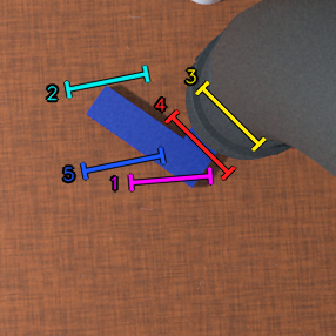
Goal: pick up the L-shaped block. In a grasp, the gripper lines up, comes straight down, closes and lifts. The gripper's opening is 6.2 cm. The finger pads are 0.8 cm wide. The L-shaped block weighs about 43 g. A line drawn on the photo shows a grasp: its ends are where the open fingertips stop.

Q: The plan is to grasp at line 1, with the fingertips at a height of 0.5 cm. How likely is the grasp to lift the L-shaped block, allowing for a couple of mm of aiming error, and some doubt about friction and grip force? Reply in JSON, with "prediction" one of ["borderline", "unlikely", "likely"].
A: {"prediction": "unlikely"}
